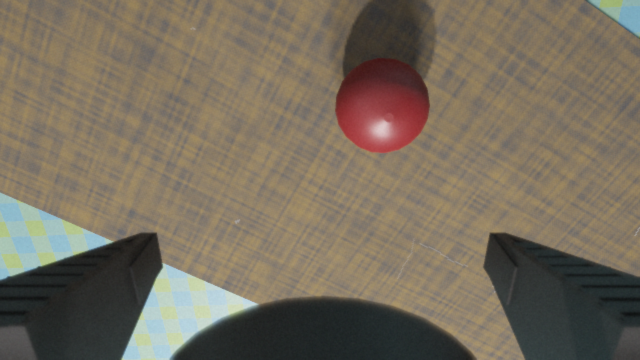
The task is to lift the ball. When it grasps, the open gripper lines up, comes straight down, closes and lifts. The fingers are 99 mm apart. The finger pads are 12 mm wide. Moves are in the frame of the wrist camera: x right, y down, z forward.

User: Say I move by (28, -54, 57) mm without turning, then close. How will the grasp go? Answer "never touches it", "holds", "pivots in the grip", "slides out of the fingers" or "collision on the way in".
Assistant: holds

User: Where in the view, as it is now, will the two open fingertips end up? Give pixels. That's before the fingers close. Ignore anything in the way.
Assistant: (274, 107) and (495, 106)
